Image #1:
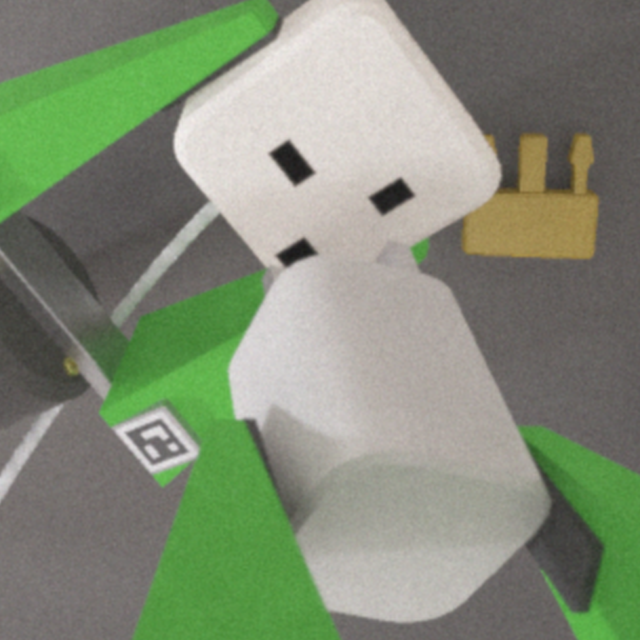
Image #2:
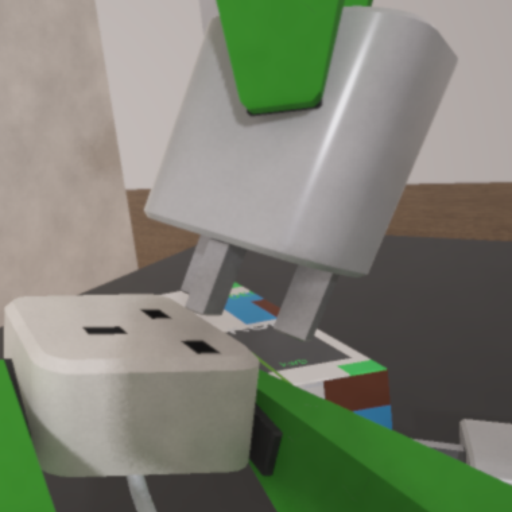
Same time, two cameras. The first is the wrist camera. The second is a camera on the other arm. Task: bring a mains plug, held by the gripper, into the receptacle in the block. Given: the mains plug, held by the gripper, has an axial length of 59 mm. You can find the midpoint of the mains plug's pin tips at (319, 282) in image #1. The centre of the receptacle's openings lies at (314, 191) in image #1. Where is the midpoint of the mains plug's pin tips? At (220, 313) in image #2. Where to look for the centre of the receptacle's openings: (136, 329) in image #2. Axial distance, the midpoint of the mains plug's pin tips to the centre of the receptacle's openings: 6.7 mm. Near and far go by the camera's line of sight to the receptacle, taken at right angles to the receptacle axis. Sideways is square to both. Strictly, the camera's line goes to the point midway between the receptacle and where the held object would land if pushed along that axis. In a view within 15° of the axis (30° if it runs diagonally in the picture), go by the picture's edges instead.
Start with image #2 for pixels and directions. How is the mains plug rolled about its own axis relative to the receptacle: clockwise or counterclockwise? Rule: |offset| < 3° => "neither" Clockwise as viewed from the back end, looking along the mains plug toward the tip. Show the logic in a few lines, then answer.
Across its tip, its midline runs from (163, 289) to (288, 342)
Matched to the receptacle, that would run from (187, 294) to (260, 338)
So it's rolled about 32° counterclockwise
Answer: counterclockwise
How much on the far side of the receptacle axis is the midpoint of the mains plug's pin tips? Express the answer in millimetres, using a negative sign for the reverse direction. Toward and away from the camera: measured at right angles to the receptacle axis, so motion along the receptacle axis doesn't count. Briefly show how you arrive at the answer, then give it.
Image #2: tip at (220, 313), receptacle at (136, 329)
Image #1: tip at (319, 282), receptacle at (314, 191)
Let g be the gap along the axis, d the offset away from image #2's camera, and s the offset to the right in image #2
s ≈ 16.9 mm
In image #2 it looks 5.5 mm out along the axis: 0.94 g + 0.33 d - 0.02 s = 5.5
In image #1 it looks -0.8 mm across the axis (right is positive): 1.0 d + 0.05 s = -0.8
Solving: g = 6.8 mm, d = -1.6 mm
Answer: -1.6
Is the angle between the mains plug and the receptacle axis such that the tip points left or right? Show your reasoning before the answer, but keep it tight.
Tip at (220, 313)
30 mm back along its center line: (271, 180)
If it were straight, that would be at (233, 175)
The difference has a component of 40.0 px right
At about 5.54 px/mm, that's 40.0 / 5.54 = 7.2 mm
Its back end leans asin(7.2 / 30) = 14° that way, so its tip points left
Answer: left
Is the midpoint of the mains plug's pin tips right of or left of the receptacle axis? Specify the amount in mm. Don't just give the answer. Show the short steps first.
Tip at (220, 313), receptacle at (136, 329)
Gap along the axis ≈ 6.7 mm
Pushed straight in, it lands at (217, 343)
Its miss has a component of 81.9 px right
Scale that way ≈ 4.84 px/mm
Offset = 81.9 / 4.84 = 16.9 mm
Answer: 16.9 mm right
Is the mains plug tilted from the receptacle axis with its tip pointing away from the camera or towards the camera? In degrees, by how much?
7° towards
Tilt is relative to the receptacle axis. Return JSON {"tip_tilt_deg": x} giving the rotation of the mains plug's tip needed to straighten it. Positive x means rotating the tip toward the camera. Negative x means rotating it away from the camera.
{"tip_tilt_deg": -7}
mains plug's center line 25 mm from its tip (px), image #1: (347, 375)
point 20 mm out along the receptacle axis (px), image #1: (318, 234)
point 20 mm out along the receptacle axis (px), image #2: (141, 246)
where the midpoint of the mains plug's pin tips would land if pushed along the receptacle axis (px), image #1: (318, 267)
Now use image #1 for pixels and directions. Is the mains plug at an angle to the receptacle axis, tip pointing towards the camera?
yes
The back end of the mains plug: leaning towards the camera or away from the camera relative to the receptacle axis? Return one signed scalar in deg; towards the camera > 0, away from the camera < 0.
-14
